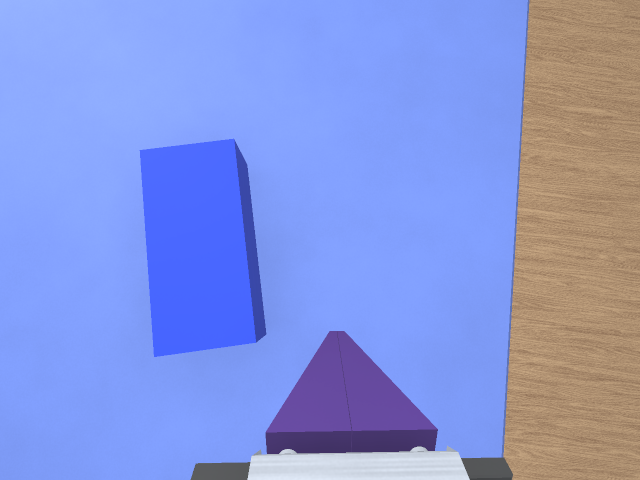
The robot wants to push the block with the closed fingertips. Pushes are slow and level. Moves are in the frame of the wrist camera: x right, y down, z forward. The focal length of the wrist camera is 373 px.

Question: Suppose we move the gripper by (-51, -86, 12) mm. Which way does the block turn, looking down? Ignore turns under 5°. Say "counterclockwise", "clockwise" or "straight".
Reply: counterclockwise
